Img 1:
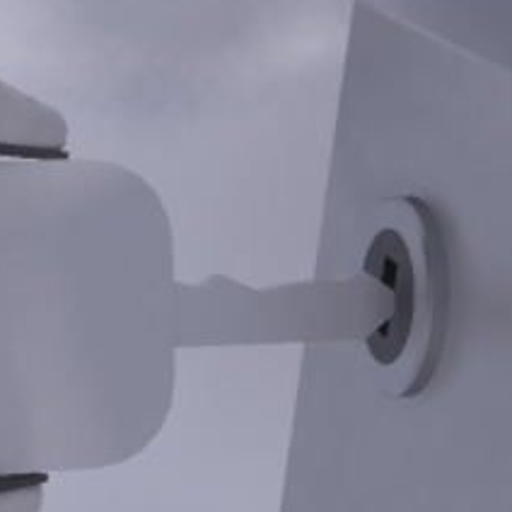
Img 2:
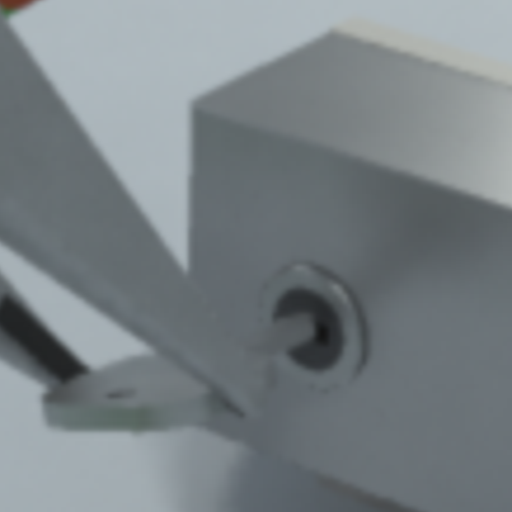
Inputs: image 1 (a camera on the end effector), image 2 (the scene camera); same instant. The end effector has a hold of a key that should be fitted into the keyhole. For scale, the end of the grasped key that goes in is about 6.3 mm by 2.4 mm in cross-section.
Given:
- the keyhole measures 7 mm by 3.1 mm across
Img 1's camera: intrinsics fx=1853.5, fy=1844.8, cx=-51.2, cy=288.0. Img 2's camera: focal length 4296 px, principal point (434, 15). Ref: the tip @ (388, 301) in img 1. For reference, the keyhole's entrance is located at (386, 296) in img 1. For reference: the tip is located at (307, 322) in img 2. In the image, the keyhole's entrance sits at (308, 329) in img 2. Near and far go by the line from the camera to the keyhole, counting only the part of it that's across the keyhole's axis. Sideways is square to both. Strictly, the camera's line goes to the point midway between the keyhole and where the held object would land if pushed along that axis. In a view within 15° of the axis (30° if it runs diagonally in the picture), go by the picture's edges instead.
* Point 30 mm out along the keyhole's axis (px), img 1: (59, 289)
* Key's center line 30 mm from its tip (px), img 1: (67, 314)
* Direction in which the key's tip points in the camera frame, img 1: [0.97, -0.03, 0.25]
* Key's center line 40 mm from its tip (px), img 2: (132, 402)
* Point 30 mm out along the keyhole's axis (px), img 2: (173, 408)
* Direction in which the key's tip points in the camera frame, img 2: [0.55, -0.20, 0.81]
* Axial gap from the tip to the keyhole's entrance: 0.3 mm
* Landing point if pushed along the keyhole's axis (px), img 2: (309, 321)
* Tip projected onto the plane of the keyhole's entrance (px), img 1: (391, 301)
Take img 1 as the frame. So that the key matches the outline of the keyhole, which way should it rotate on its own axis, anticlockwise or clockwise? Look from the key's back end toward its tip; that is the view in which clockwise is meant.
Clockwise
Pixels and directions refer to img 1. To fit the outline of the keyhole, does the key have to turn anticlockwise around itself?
No
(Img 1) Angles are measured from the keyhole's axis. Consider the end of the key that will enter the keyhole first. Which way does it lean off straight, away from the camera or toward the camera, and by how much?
Away from the camera, 5°
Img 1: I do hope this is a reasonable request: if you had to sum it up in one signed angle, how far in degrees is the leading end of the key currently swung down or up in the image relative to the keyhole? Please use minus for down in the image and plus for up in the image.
+3°
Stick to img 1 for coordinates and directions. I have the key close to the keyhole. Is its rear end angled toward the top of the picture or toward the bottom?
Bottom
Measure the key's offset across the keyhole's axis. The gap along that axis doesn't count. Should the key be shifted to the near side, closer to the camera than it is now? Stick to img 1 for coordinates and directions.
No
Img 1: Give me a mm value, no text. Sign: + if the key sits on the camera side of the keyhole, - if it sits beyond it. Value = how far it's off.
1.2
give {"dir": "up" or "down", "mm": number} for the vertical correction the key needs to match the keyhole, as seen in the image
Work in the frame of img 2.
{"dir": "down", "mm": 0.9}
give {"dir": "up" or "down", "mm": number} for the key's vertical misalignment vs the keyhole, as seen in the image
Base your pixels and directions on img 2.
{"dir": "up", "mm": 0.9}
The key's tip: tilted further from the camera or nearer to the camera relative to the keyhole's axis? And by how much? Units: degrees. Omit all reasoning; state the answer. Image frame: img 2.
Further, 5°
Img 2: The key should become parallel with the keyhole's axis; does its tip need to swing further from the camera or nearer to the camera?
Nearer
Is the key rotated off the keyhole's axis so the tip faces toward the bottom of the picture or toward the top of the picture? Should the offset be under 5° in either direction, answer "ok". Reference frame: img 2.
ok
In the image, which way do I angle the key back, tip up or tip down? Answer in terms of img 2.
Tip up
